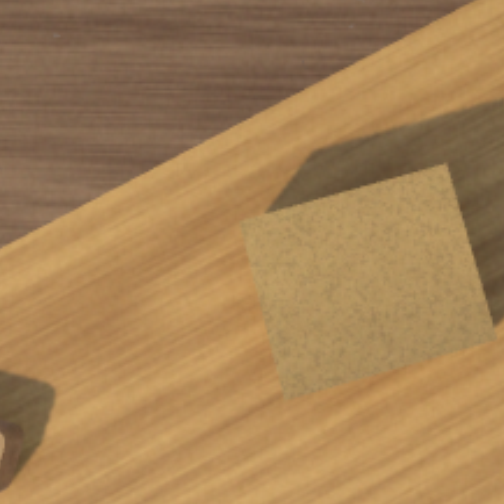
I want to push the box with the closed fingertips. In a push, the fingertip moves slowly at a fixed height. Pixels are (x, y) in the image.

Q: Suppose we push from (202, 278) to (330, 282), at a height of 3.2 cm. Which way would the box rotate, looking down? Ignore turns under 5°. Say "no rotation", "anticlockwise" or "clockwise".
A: no rotation
